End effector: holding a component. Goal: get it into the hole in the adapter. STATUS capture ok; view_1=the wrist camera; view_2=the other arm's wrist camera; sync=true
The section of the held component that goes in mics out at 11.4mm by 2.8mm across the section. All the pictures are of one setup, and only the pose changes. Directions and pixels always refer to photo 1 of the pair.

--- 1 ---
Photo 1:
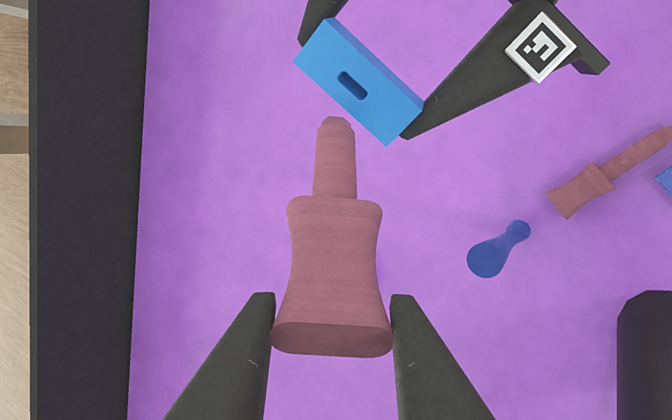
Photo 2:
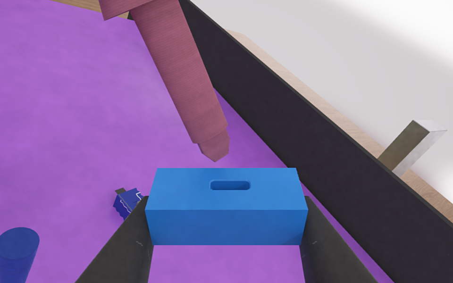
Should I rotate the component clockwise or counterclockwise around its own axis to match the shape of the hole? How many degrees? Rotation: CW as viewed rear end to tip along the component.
32.4° clockwise
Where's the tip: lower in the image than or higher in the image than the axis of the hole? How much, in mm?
12 mm lower
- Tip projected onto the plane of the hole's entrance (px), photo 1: (336, 117)

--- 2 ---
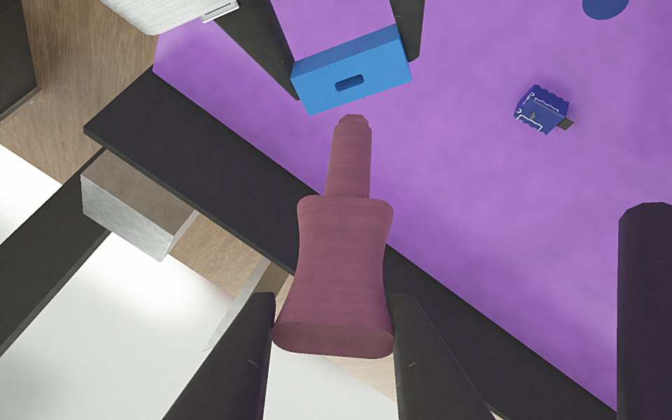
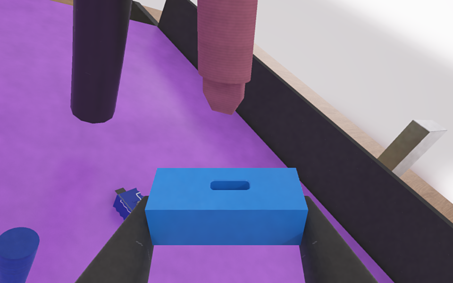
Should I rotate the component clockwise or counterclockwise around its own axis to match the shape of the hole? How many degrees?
22.9° counterclockwise
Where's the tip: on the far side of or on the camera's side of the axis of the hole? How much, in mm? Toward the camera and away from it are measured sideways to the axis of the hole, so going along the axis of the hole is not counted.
0 mm
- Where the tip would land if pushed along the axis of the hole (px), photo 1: (354, 82)
